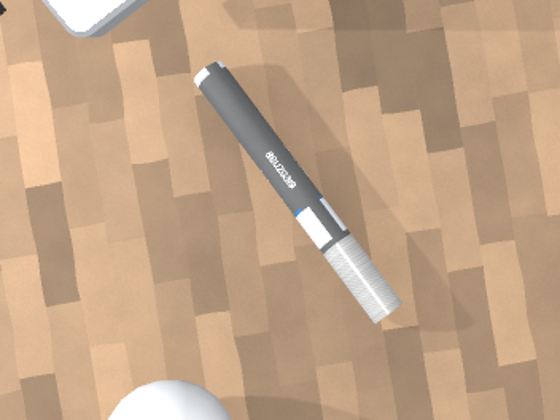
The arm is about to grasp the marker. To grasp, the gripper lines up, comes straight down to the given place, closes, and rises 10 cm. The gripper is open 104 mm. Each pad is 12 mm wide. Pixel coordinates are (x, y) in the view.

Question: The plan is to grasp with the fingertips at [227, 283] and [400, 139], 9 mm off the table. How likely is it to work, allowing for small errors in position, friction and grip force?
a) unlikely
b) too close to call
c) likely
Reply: b
